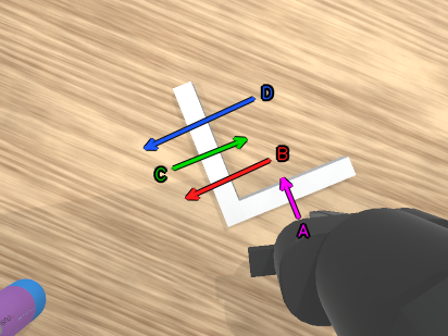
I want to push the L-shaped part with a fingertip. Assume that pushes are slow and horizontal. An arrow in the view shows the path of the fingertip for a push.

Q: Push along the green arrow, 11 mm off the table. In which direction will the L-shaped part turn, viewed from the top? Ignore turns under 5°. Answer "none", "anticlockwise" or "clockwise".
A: clockwise
